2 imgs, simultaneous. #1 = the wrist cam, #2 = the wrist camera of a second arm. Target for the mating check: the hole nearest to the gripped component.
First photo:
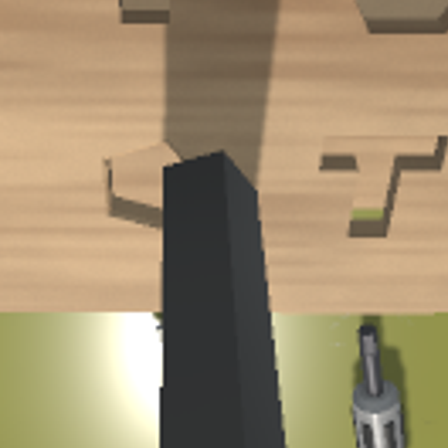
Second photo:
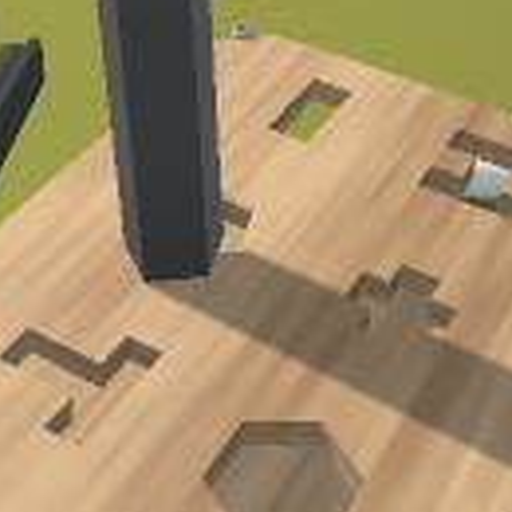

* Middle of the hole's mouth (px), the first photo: (150, 187)
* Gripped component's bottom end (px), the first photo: (205, 191)
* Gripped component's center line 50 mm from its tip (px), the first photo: (213, 363)
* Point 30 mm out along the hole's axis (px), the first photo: (145, 274)
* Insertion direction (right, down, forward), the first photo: [0.00, -0.70, 0.72]
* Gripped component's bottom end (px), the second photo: (175, 250)
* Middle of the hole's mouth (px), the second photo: (205, 221)
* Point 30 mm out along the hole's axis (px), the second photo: (207, 113)
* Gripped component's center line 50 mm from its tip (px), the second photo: (158, 55)
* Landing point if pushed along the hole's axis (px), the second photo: (175, 253)
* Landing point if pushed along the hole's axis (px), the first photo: (205, 188)

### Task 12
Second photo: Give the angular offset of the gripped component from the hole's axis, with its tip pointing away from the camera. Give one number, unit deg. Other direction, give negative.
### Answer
-1

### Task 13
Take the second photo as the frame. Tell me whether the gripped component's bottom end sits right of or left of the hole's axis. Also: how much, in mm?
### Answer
Left, 7 mm

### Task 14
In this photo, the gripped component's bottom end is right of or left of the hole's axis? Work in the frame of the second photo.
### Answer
Left

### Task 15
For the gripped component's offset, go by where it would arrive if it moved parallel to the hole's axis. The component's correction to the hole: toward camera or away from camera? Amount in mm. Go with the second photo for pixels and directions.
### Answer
Away from camera, 10 mm.

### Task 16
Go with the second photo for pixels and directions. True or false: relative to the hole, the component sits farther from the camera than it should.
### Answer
False

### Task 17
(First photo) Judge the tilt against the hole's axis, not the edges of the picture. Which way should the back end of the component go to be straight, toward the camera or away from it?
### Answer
Toward the camera, by 4°.

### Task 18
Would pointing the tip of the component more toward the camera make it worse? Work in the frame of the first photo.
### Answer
Yes
